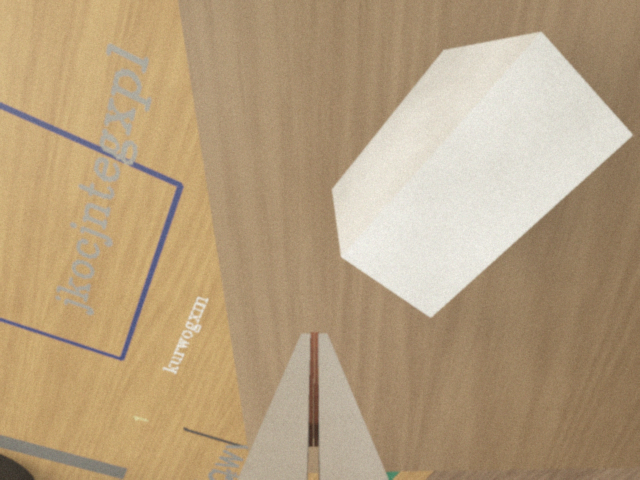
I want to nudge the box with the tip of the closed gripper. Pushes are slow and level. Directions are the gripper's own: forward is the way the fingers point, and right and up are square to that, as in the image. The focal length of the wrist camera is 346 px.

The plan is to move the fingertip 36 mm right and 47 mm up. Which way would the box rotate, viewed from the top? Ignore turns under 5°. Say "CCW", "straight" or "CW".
straight

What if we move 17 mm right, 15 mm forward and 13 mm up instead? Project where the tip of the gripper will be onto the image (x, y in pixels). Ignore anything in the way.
(353, 294)

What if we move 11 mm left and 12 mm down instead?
(286, 363)

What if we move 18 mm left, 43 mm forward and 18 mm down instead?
(281, 311)

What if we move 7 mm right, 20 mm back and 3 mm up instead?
(332, 376)
